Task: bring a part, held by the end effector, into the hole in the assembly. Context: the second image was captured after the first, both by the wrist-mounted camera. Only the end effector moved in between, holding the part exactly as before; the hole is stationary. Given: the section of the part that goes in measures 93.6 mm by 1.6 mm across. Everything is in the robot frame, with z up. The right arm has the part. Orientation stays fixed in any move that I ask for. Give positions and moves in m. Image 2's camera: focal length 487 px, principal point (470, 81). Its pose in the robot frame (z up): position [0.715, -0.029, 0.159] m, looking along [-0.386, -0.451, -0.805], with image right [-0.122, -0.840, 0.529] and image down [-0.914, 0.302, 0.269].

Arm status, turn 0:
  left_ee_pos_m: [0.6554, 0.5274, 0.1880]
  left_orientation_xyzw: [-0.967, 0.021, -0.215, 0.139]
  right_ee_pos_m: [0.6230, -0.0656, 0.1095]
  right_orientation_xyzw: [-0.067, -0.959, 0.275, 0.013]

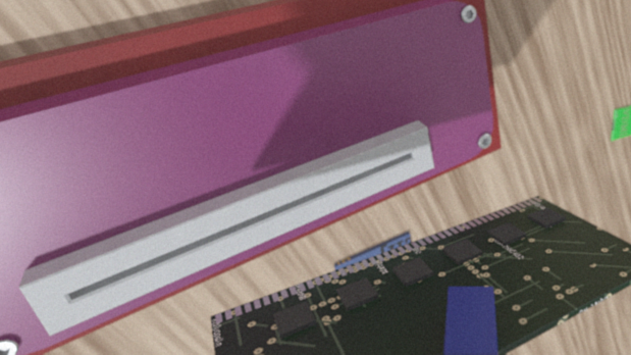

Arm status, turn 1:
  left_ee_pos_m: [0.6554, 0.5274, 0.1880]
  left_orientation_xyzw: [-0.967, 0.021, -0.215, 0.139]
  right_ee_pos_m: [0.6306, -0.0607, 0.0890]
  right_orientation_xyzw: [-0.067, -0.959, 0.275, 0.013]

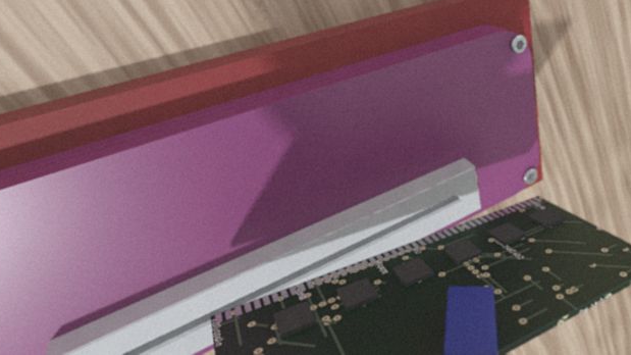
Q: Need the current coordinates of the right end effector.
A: [0.6306, -0.0607, 0.0890]

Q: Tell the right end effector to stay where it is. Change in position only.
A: [0.0000, 0.0000, 0.0000]

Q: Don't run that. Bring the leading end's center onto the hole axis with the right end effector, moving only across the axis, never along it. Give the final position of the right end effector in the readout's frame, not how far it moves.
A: [0.6306, -0.0373, 0.0890]

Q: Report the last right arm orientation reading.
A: [-0.067, -0.959, 0.275, 0.013]
